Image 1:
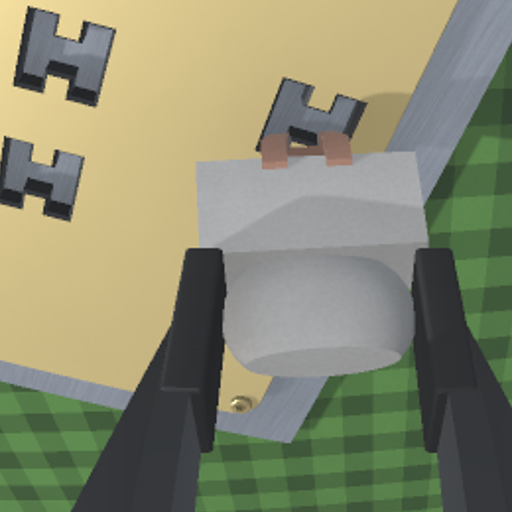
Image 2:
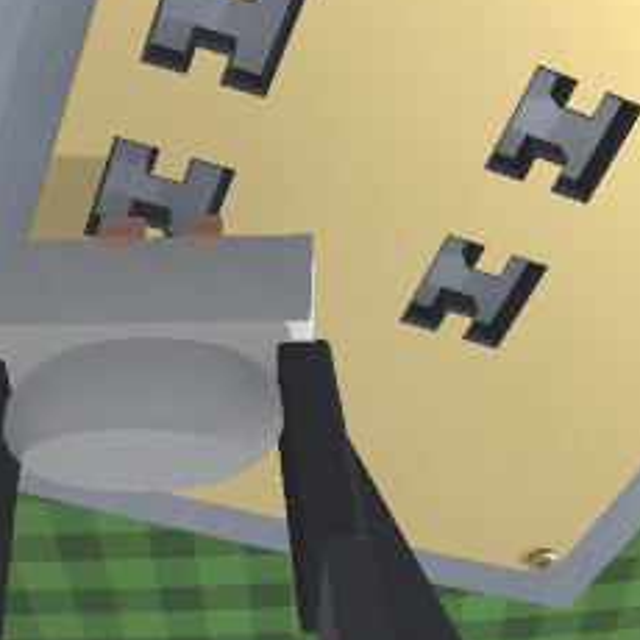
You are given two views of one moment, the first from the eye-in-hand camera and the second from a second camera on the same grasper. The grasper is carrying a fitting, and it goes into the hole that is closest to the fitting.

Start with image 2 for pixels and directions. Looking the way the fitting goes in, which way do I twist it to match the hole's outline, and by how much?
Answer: Clockwise, 21°

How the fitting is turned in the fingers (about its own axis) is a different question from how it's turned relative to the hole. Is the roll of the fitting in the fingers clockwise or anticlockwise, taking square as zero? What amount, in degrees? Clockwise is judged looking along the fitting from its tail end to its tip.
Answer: 0°

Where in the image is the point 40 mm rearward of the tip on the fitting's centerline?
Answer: (141, 420)

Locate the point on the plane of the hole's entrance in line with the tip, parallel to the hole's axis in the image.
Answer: (170, 206)

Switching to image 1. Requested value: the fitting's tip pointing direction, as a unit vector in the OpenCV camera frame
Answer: [-0.08, -0.74, 0.67]

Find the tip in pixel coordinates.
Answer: (303, 156)

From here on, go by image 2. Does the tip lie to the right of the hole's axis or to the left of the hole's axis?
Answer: Right

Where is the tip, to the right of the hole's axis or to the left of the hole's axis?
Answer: Right

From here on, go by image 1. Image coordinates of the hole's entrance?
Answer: (310, 126)

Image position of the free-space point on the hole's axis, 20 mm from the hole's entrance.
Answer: (315, 180)

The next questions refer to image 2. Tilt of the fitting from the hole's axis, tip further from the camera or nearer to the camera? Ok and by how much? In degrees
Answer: Further, 9°

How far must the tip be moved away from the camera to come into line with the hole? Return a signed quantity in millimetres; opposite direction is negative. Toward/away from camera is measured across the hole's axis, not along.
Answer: -0.5

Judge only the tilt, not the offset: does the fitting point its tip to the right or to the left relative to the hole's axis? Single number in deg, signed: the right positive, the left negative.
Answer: 2

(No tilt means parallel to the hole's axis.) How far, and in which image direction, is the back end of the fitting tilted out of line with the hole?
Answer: 2° to the left

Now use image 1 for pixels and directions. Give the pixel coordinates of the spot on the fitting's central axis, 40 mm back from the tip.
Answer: (319, 323)

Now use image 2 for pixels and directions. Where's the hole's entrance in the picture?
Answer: (157, 203)

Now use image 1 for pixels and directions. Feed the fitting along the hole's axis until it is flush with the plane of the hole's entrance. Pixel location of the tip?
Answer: (301, 124)

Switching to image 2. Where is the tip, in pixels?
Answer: (167, 257)

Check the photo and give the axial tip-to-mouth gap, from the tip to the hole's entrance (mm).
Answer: 12.8 mm

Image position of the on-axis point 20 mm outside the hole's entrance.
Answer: (150, 284)
